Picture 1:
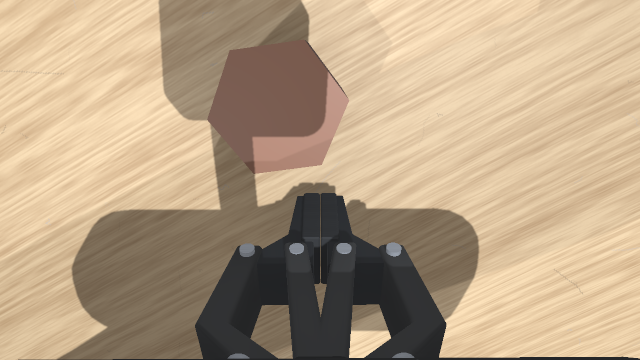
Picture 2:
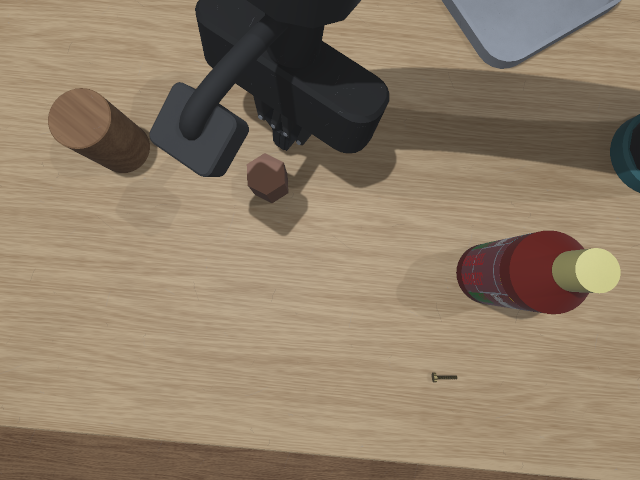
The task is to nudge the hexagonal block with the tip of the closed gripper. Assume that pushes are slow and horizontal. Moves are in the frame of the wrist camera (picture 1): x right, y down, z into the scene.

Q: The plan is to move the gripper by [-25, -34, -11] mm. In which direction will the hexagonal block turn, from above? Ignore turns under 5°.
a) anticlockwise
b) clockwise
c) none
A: b
